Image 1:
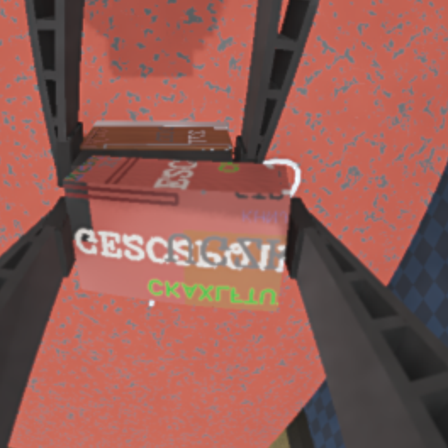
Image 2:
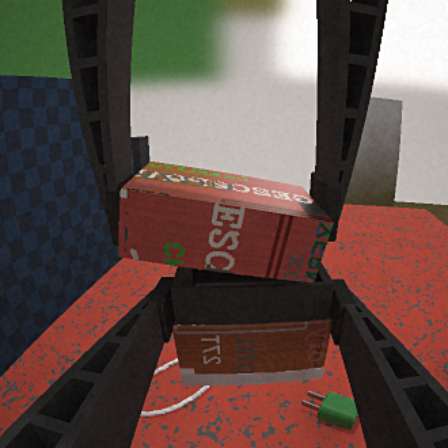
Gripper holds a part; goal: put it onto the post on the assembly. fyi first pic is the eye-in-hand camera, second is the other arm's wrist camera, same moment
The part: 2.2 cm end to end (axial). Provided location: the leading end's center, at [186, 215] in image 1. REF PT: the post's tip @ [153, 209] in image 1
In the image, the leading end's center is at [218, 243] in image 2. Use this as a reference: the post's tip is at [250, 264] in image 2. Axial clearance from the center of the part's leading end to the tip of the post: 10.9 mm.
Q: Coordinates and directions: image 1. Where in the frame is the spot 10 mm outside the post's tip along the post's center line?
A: [150, 224]
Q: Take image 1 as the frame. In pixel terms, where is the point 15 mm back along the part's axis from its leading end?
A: [176, 239]
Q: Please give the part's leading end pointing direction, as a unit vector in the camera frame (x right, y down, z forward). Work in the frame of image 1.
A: [0.18, -0.28, 0.94]
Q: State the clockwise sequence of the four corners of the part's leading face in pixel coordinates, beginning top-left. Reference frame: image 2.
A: [146, 212], [289, 233], [313, 283], [118, 257]
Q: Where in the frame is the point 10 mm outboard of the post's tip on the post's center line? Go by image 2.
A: [250, 241]
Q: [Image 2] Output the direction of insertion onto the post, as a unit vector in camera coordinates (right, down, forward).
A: [-0.01, 0.94, 0.35]
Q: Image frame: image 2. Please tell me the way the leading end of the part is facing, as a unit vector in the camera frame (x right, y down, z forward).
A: [-0.21, 0.90, 0.38]
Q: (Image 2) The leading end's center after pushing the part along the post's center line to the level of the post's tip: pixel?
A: [219, 270]
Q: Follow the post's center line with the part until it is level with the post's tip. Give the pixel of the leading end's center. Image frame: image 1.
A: [186, 200]
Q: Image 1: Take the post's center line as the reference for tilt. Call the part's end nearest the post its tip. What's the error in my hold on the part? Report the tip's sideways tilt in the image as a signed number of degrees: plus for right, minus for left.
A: 11°
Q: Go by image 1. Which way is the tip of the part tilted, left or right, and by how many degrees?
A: Right, 11 degrees
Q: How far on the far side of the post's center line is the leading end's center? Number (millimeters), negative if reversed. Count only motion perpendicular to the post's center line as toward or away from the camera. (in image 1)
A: -5.1
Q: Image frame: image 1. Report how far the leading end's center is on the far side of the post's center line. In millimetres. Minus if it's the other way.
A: -5.1
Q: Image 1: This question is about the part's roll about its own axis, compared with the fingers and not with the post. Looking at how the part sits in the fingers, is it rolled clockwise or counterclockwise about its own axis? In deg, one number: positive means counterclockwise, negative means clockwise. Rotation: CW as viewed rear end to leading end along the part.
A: +1
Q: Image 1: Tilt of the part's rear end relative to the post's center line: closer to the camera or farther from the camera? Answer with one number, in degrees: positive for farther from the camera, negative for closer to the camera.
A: -2
